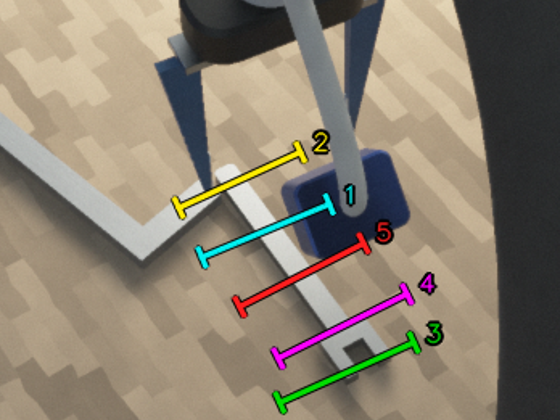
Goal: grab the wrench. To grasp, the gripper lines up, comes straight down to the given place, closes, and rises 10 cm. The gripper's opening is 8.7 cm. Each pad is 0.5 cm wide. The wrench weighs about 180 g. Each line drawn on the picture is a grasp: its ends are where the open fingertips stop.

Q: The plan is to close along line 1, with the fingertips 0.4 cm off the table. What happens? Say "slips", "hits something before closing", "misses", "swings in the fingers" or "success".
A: success
